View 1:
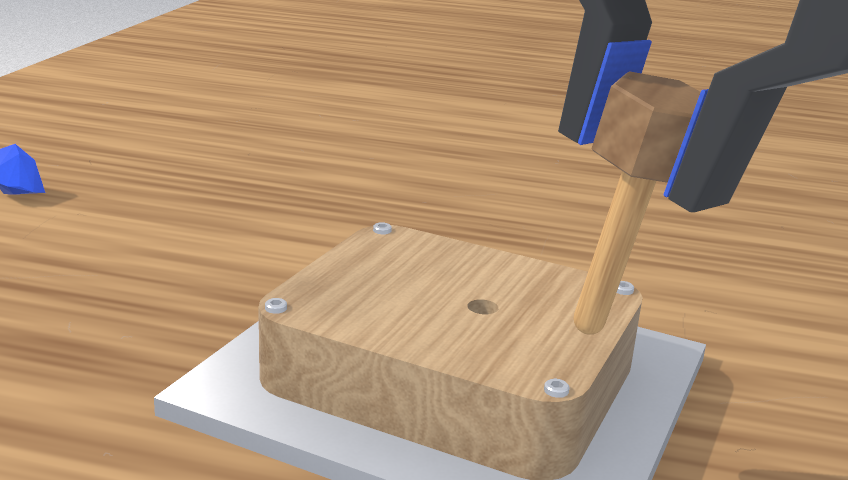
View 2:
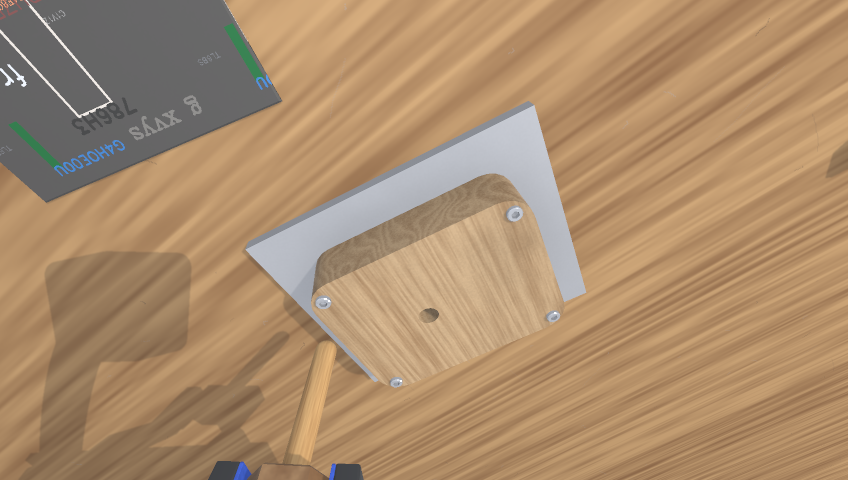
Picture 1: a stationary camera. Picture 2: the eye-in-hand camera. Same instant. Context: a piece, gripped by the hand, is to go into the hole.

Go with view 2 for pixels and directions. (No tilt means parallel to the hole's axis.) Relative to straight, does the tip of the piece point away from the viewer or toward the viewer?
toward

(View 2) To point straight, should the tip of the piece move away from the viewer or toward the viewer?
away

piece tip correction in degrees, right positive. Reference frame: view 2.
-9

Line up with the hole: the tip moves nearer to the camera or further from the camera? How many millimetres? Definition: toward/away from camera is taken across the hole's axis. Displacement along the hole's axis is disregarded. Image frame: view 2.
Further, 3.7 mm

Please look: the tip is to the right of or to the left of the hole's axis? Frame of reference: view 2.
Left

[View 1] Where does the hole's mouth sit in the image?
(482, 306)

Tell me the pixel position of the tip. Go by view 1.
(585, 331)

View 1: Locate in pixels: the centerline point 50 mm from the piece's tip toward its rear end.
(665, 100)

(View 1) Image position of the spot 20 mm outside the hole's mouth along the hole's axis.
(490, 227)

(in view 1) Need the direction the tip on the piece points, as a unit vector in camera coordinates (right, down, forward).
[-0.20, 0.85, 0.48]

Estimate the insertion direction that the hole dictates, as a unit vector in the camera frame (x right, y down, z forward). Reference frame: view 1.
[-0.06, 0.91, 0.41]

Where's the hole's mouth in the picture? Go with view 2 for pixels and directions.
(428, 315)

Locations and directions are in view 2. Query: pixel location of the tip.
(328, 342)

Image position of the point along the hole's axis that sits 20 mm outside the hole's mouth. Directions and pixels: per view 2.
(438, 362)

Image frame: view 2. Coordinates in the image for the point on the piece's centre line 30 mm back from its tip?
(301, 442)

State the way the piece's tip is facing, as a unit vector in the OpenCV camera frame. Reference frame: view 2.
[0.02, -0.61, 0.79]

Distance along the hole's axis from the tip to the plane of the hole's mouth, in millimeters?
10.6 mm

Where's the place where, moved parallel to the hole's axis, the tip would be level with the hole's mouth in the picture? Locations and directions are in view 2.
(329, 317)

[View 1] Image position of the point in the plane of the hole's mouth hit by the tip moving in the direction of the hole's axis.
(578, 376)

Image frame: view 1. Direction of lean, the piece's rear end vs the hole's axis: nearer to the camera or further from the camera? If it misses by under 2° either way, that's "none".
Nearer

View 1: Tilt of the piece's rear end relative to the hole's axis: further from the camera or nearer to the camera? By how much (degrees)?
Nearer, 4°
